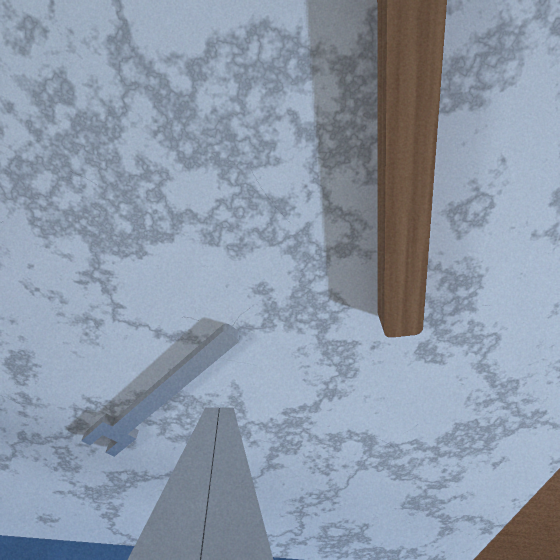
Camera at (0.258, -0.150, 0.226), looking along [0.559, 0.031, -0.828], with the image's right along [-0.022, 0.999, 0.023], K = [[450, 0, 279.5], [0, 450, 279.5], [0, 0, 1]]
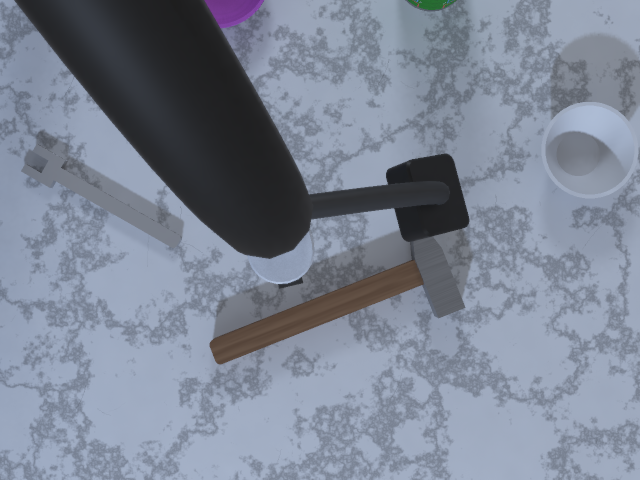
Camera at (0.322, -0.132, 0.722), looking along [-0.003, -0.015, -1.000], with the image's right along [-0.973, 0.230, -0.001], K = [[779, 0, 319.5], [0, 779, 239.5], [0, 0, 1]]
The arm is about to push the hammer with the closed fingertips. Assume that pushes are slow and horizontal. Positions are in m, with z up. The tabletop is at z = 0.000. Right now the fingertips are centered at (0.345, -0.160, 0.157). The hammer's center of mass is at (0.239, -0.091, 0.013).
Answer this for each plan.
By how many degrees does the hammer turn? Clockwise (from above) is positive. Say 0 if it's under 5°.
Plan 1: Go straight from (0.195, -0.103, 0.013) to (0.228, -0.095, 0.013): 0
